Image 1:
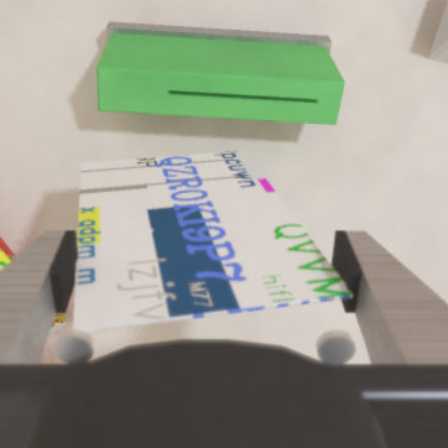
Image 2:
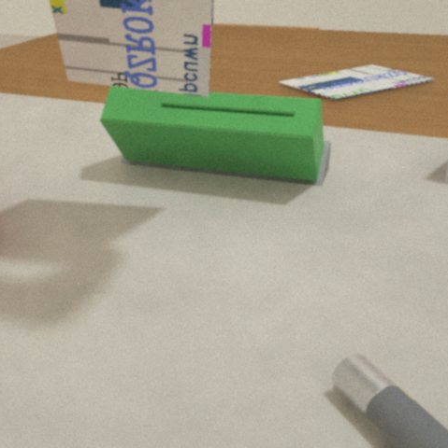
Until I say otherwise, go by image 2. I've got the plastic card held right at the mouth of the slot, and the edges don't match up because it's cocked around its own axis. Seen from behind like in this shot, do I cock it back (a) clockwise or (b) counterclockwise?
a
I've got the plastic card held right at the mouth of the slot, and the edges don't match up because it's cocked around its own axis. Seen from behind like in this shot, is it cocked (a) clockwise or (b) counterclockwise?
b
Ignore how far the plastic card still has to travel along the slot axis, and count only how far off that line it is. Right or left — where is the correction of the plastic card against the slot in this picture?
Right
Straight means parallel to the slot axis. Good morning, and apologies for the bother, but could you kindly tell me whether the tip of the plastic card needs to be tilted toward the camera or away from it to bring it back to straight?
Away
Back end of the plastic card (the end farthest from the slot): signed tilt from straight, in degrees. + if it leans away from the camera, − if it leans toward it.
3°
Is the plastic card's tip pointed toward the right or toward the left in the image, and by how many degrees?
Toward the left, 14°
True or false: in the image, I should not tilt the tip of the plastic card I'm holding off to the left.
True
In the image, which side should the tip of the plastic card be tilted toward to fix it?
Right
